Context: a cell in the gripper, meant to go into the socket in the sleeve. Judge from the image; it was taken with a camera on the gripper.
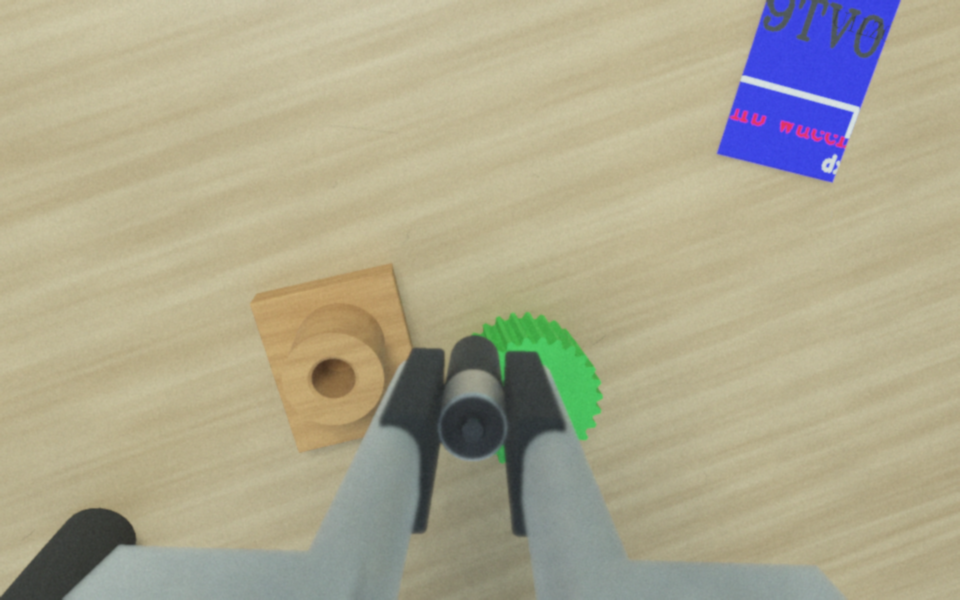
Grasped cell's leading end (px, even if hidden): (474, 358)
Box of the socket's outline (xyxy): [311, 359, 355, 399]
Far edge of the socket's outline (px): (334, 399)
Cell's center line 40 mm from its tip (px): (472, 419)
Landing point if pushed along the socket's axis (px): (462, 317)
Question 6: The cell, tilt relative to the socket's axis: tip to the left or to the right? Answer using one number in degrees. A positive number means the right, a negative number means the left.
7
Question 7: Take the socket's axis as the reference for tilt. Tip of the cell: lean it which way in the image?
Left
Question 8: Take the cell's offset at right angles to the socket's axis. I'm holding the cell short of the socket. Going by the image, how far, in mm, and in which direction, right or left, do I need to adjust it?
32 mm, left
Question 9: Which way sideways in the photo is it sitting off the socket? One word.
right
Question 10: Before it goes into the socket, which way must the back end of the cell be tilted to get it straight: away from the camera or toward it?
The back end must be tilted 9° away from the camera.
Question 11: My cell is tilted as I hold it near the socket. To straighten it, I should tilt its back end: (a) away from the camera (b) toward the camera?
a
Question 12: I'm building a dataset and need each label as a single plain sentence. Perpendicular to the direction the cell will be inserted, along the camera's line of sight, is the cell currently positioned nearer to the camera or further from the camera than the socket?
It is positioned nearer to the camera.
